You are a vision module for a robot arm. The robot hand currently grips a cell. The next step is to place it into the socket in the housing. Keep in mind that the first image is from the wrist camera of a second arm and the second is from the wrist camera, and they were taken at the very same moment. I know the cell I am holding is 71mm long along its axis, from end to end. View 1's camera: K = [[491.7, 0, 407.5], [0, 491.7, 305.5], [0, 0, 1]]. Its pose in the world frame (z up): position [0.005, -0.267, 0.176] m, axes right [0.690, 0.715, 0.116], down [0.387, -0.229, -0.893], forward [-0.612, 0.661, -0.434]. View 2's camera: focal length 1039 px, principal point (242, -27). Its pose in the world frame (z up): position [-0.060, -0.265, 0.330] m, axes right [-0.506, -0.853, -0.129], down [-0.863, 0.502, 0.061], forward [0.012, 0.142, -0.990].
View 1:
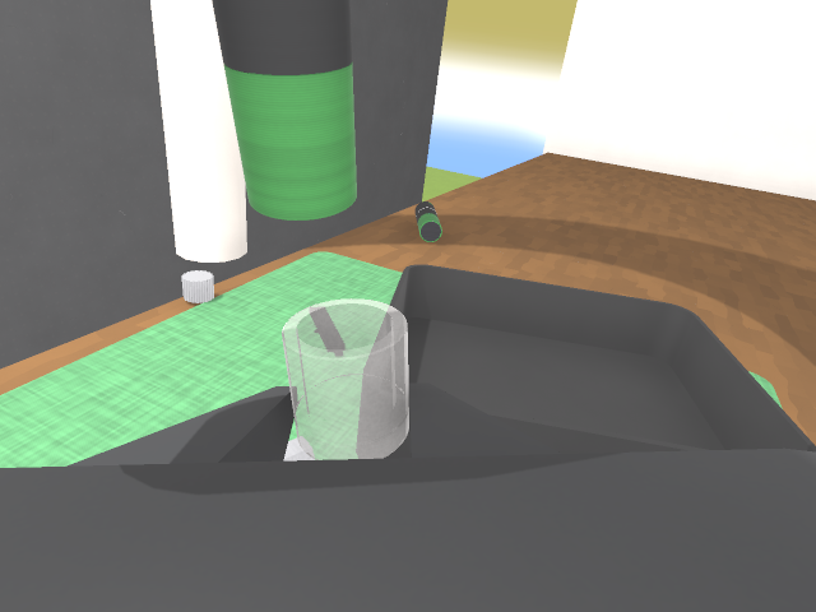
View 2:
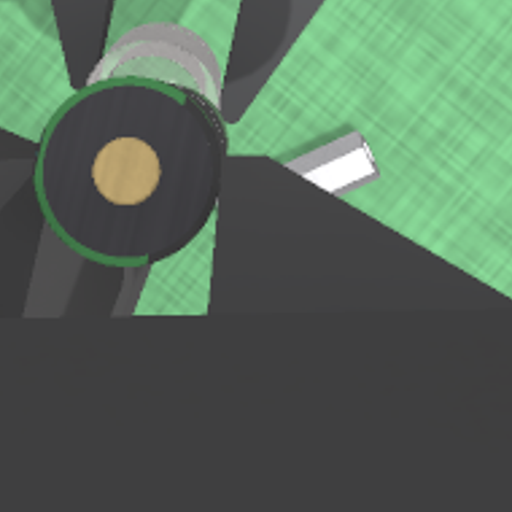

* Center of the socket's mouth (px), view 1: (345, 324)
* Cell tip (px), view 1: (303, 196)
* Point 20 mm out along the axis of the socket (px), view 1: (338, 240)
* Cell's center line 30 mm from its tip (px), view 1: (285, 23)
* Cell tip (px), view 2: (169, 143)
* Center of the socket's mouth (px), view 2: (150, 108)
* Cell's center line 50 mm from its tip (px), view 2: (143, 160)
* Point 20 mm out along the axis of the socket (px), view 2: (141, 130)
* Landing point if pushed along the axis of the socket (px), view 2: (179, 108)
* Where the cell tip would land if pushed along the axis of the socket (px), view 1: (318, 328)
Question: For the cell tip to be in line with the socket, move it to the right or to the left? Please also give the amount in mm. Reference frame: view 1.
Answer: Right, 6.0 mm
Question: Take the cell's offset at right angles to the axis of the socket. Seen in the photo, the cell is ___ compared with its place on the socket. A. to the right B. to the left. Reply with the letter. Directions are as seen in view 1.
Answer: B
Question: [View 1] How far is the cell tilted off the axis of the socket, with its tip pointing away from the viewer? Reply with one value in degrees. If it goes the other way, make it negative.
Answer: +12
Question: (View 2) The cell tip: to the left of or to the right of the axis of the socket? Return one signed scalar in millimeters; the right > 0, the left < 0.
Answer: +6.0
